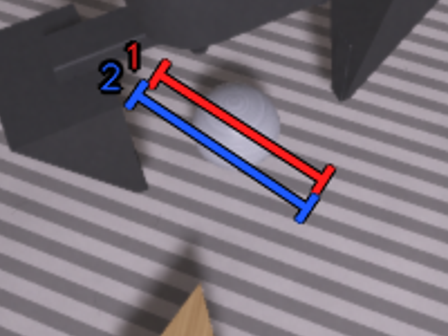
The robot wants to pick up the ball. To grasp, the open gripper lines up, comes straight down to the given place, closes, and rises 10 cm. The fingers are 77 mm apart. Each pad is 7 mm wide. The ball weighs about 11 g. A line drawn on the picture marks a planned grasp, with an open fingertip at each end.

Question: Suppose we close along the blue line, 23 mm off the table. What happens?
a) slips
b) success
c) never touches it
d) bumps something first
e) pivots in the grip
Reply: a
